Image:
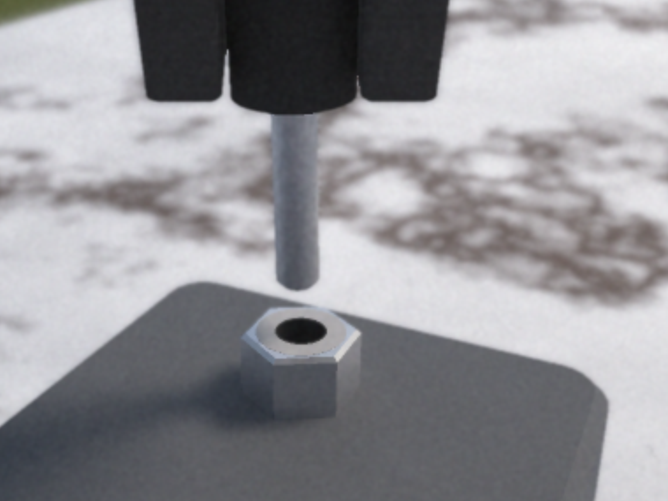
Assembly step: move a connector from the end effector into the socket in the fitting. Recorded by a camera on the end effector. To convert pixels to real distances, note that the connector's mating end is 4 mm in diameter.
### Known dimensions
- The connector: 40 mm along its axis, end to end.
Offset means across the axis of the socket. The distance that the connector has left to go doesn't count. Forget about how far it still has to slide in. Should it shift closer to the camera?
Yes
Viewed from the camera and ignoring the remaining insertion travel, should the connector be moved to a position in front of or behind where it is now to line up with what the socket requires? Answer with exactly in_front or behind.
in_front
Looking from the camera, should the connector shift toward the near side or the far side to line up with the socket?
Near side
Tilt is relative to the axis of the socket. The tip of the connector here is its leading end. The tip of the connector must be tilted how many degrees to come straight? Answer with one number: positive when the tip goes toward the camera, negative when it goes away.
+2°
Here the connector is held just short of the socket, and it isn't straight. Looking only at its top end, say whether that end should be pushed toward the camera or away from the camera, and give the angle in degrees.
Away from the camera, 2°
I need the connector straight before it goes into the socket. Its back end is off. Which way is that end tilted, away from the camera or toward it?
Toward the camera.
